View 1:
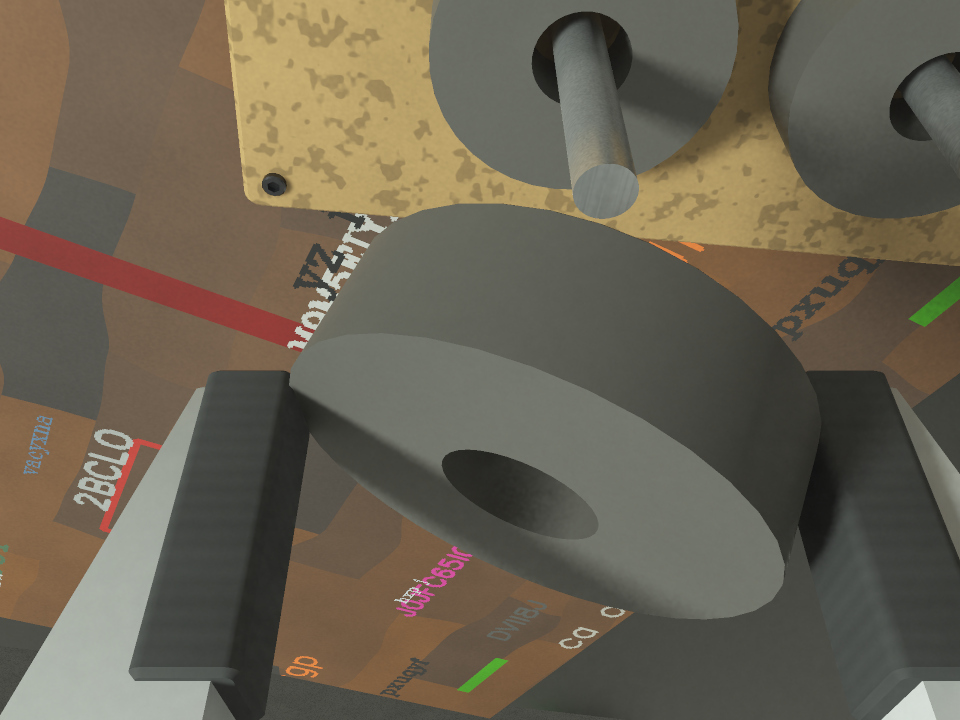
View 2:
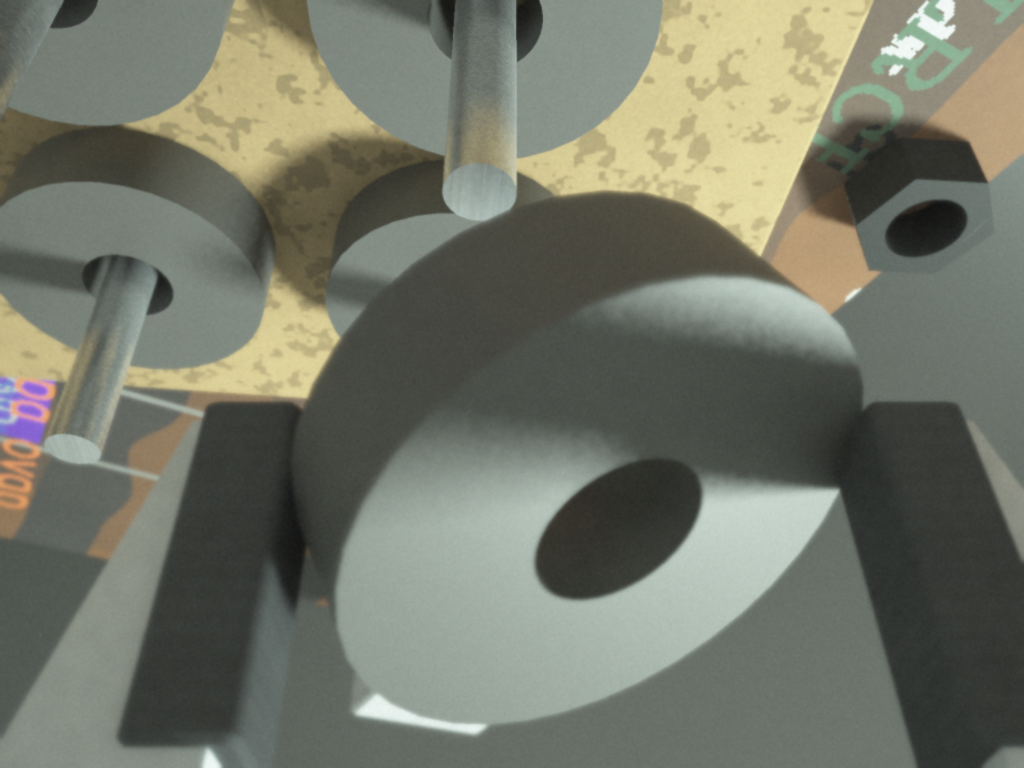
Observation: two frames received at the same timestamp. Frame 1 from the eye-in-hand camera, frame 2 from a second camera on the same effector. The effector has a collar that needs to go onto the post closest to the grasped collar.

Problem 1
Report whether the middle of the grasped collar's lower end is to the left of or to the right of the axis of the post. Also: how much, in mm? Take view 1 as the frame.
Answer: 6 mm left
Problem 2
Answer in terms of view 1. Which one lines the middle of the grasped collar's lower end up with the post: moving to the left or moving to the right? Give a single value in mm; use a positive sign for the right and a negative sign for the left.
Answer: 6
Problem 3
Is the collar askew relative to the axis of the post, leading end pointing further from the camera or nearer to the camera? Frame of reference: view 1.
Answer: Nearer
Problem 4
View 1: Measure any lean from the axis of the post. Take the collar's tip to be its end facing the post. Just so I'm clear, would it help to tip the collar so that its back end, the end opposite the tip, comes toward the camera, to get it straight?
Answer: Yes
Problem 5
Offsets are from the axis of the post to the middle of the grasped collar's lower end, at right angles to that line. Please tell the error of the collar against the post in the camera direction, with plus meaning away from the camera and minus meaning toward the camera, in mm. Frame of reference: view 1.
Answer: -1 mm
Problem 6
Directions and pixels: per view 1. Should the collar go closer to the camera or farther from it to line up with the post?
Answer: Farther
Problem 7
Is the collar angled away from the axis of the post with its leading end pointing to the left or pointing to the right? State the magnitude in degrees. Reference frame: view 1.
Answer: 25.9 degrees right
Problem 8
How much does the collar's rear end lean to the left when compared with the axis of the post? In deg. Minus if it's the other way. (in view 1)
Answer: 25.9
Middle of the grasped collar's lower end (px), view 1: (571, 375)
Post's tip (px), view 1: (605, 192)
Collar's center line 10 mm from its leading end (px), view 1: (529, 471)
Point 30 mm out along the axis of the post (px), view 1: (642, 392)
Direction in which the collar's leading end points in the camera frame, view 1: [0.40, -0.79, 0.47]
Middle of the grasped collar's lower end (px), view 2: (546, 427)
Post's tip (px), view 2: (479, 192)
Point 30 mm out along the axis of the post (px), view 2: (471, 444)
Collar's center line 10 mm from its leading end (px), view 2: (605, 510)
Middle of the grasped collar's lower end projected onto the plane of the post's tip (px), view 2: (540, 195)
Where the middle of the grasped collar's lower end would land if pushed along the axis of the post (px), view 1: (551, 189)
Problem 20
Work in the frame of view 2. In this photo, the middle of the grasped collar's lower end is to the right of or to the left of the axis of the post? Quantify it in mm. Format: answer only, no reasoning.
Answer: 6 mm right
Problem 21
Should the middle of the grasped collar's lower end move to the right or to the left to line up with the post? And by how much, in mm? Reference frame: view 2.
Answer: 6 mm left
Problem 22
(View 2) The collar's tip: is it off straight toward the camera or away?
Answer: Away, by 13.4°.
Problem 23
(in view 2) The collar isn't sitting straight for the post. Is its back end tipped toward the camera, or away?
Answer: Toward
